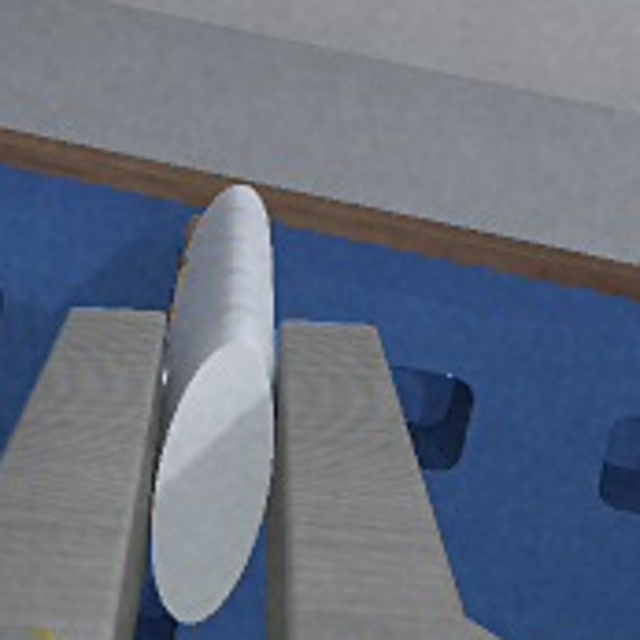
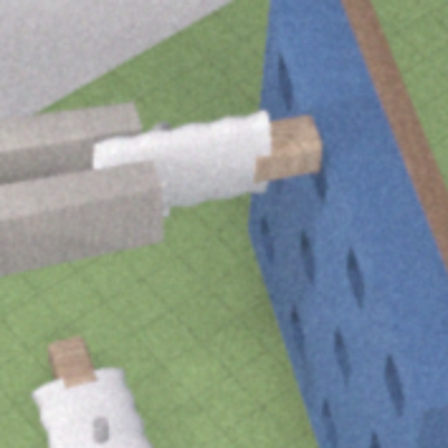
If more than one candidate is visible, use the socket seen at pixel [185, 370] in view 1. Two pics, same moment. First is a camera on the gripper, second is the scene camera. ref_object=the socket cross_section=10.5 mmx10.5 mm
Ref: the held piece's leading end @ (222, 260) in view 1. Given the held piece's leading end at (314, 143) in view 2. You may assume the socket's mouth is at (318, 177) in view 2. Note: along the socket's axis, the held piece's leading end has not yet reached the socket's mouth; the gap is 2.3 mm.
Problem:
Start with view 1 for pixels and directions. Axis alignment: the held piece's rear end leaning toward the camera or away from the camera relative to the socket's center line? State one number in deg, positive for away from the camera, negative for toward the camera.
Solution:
0

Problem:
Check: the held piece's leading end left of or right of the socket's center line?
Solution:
Right

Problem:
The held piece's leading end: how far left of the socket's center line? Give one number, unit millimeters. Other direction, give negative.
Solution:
-2.8

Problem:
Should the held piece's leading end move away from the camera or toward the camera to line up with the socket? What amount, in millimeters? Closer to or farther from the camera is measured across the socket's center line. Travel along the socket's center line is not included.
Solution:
13.1 mm away

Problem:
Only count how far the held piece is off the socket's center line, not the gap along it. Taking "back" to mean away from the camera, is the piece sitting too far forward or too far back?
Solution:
too far forward

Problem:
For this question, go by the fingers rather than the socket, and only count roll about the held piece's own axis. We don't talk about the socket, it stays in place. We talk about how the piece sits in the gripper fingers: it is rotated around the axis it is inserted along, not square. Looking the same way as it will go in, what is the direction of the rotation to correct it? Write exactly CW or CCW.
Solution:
CCW

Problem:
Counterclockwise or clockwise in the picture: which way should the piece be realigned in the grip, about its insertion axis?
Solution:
counterclockwise
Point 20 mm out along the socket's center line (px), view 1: (174, 467)
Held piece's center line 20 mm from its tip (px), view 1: (218, 342)
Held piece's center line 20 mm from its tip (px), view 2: (217, 160)
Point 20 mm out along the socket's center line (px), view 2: (223, 194)
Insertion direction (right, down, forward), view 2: [0.98, -0.17, 0.11]
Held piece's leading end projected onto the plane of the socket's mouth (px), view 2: (325, 141)
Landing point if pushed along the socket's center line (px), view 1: (222, 252)

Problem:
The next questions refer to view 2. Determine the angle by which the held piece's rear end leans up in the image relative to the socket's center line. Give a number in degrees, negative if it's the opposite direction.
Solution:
0

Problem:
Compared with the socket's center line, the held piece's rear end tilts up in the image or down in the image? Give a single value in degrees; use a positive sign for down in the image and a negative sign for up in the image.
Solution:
0

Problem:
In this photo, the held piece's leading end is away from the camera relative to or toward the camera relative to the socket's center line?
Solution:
Toward

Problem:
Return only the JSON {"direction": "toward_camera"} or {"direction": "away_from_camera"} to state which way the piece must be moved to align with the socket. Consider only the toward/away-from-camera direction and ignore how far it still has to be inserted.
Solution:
{"direction": "away_from_camera"}
